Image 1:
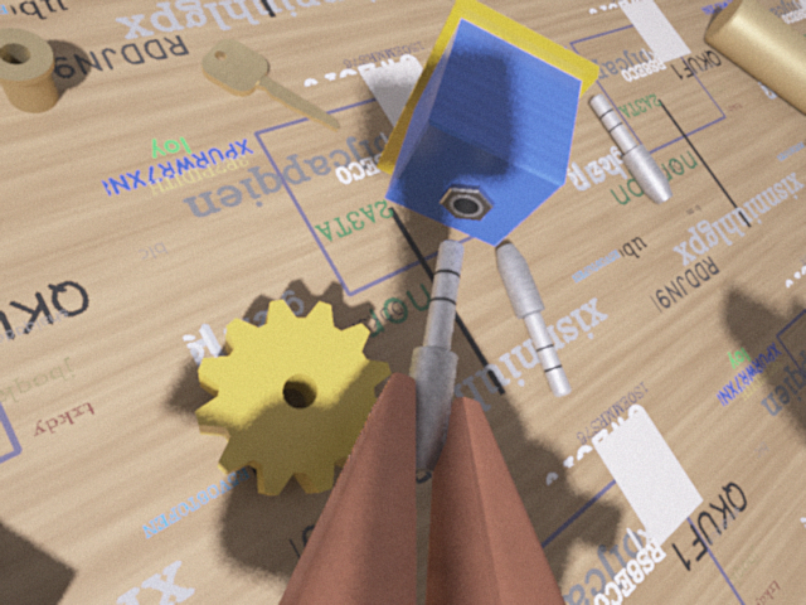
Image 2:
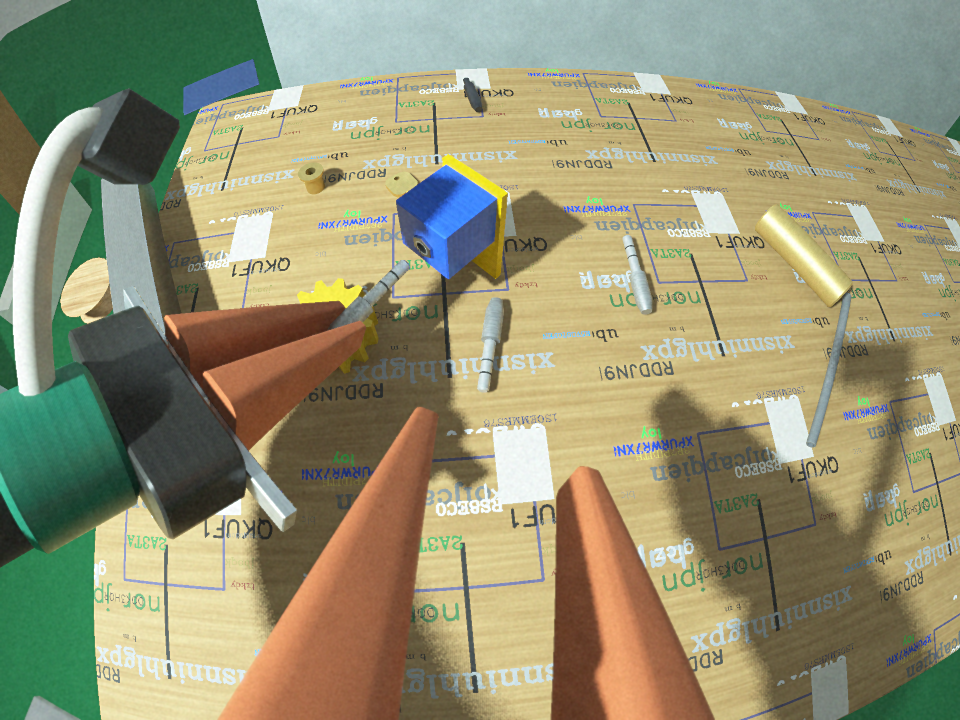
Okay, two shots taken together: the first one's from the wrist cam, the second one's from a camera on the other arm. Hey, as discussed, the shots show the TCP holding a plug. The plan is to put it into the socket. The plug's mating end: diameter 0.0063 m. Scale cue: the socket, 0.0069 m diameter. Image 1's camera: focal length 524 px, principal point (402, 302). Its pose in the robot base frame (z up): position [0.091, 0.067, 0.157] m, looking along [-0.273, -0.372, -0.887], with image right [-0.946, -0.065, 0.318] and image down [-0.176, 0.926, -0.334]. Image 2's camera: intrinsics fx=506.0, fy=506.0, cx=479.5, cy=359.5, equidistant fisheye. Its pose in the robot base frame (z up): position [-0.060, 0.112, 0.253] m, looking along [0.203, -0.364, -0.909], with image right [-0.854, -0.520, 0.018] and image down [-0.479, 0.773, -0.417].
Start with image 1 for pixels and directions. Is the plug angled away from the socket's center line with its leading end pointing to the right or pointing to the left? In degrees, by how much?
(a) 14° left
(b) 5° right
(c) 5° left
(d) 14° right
c
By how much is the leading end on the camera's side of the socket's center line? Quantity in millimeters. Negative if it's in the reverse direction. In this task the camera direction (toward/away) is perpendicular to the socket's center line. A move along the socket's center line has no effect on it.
-2.5
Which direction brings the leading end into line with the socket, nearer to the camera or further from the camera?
nearer
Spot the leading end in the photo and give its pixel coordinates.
(452, 244)
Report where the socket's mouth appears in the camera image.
(466, 206)
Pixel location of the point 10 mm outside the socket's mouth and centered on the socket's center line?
(457, 237)
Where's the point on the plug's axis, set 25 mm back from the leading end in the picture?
(438, 334)
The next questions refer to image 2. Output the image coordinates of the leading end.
(406, 263)
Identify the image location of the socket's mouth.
(421, 247)
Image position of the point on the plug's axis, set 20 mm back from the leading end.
(379, 290)
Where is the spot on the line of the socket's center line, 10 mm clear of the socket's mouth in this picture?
(407, 259)
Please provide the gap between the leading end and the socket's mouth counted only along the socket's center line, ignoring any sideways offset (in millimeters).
10.6
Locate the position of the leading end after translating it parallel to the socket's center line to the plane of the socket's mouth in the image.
(421, 250)
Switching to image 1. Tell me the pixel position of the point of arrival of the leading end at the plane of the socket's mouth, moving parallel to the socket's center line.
(461, 211)
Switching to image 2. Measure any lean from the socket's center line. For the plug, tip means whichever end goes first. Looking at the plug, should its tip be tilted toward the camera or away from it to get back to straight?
toward
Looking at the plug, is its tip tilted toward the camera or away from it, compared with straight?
away
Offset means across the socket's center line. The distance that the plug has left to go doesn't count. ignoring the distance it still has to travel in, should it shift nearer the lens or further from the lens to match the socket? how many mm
nearer the lens, 2.4 mm
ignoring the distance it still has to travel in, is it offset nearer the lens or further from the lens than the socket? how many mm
further from the lens, 2.4 mm
